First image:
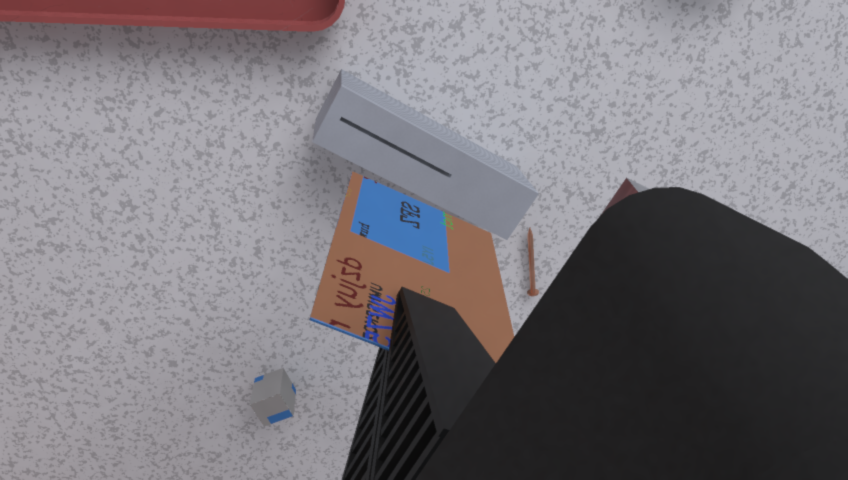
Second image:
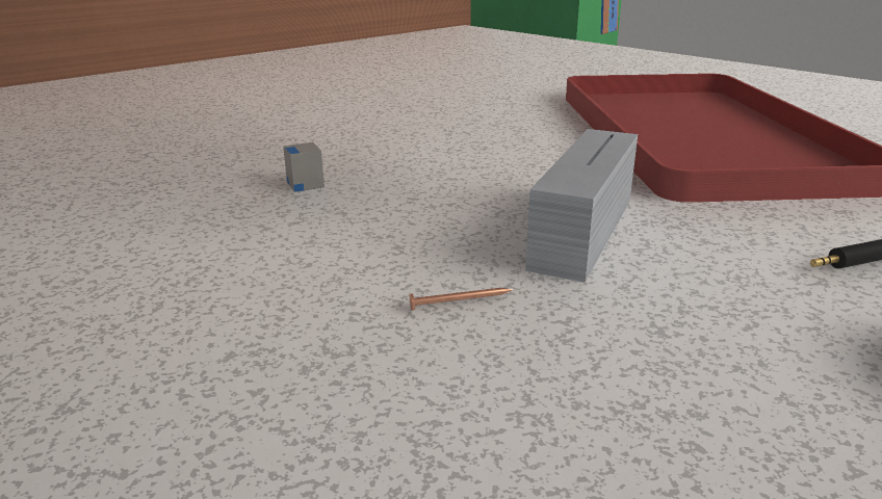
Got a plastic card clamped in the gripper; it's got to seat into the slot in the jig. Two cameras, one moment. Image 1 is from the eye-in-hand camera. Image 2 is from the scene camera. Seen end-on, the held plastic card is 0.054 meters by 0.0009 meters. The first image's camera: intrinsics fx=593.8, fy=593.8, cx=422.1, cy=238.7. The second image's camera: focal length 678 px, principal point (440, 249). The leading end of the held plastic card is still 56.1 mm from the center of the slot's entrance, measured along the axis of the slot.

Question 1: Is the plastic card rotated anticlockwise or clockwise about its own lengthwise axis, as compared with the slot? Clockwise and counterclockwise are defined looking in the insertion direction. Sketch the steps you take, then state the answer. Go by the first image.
Across its tip, its midline runs from (355, 173) to (487, 232)
Matched to the slot, that would run from (358, 168) to (484, 236)
So it's rolled about 5° anticlockwise
Final answer: Anticlockwise
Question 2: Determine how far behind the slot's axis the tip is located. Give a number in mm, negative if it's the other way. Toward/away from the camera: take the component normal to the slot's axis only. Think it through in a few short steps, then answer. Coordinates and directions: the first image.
The first image: tip at (423, 203), slot at (397, 148)
The second image: tip at (609, 32), slot at (601, 148)
Let g be the gap along the axis, d the offset away from the first image's camera, and s the offset to the right in the first image
s ≈ 3.2 mm
In the first image it looks 20.9 mm out along the axis: 0.31 g + 0.95 d - 0.02 s = 20.9
In the second image it looks 52.3 mm out along the axis: 0.96 g - 0.17 d - 0.24 s = 52.3
Solving: g = 56.0 mm, d = 3.8 mm
Final answer: 3.8
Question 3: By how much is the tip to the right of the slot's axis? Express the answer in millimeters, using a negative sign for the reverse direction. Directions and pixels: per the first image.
3.2
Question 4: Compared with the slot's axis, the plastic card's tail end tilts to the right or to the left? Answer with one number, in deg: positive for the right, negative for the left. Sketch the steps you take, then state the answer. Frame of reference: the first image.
Tip at (423, 203)
50 mm back along its center line: (423, 278)
If it were straight, that would be at (445, 273)
The difference has a component of 22.9 px to the left
At about 3.62 px/mm, that's 22.9 / 3.62 = 6.3 mm
Its tail end leans asin(6.3 / 50) = 7° that way, so its tip points to the right
Final answer: -7
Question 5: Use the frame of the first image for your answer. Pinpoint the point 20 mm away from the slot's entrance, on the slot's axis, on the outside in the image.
(401, 163)
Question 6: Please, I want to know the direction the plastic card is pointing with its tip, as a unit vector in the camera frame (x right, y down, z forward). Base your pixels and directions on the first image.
[0.00, -0.46, 0.89]
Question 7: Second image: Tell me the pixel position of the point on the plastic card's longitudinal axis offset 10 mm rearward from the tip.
(610, 8)
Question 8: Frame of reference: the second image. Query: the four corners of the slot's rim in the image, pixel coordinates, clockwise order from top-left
(610, 134), (614, 135), (590, 165), (586, 164)
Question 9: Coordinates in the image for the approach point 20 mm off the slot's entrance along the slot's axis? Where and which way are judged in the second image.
(605, 108)
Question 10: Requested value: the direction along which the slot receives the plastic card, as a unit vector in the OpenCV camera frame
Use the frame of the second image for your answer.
[0.01, 0.90, 0.43]
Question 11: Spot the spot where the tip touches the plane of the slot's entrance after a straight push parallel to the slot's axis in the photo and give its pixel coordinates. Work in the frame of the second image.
(598, 151)
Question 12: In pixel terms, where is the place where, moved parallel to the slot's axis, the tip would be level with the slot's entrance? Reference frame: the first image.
(407, 154)
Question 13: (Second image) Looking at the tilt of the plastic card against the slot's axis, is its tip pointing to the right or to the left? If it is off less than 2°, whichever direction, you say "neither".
Right
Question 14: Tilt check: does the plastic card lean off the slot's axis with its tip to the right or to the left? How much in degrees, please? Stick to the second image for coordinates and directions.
4° right
